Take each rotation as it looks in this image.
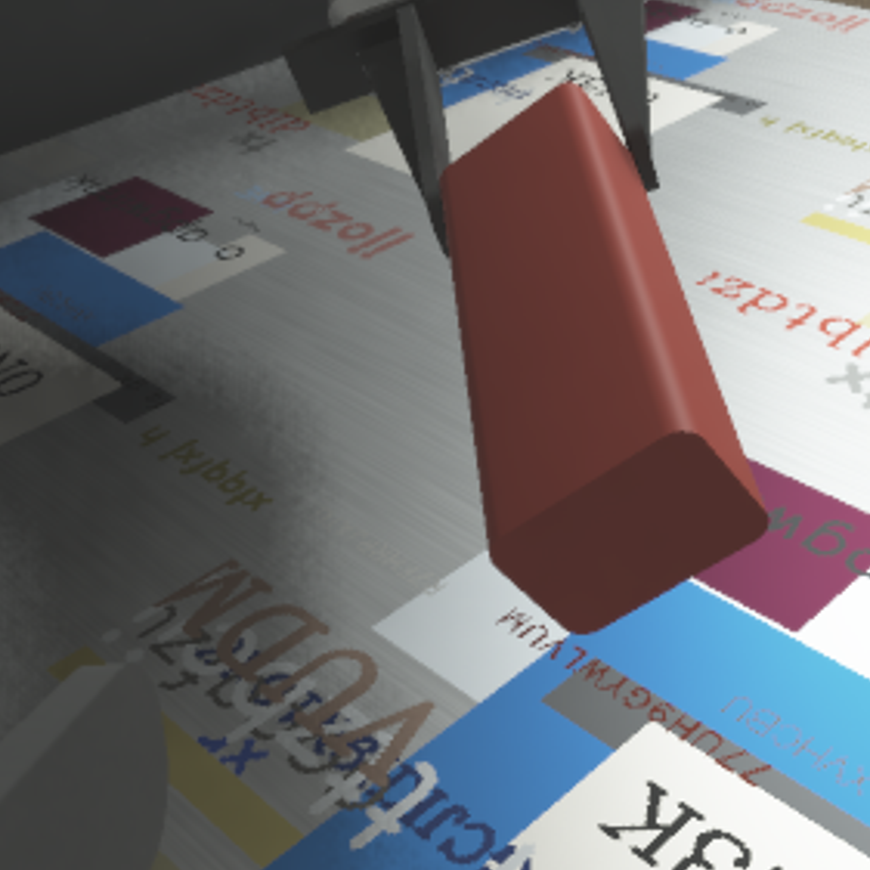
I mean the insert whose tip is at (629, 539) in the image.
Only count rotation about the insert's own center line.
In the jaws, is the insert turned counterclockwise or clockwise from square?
counterclockwise
